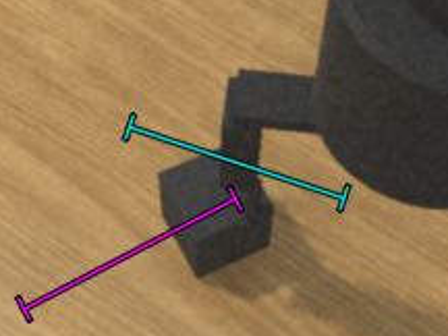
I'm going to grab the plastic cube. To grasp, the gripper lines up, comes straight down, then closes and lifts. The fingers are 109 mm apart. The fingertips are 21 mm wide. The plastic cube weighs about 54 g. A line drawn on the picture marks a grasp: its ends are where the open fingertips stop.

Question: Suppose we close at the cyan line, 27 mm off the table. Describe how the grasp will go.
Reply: It slips out as the fingers close.
